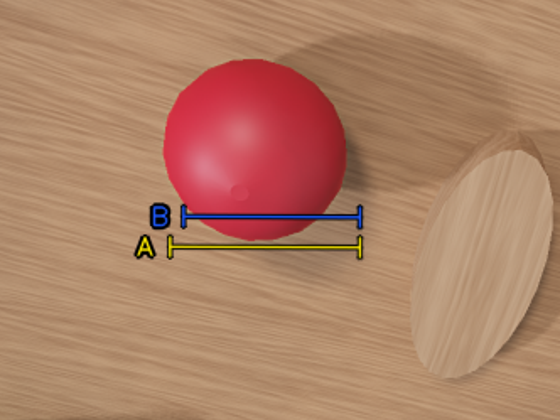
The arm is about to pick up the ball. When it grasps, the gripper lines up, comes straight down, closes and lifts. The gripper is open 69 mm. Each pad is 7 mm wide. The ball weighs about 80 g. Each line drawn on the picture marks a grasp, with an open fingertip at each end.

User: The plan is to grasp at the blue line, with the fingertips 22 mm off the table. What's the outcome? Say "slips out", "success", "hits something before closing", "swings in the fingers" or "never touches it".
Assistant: slips out
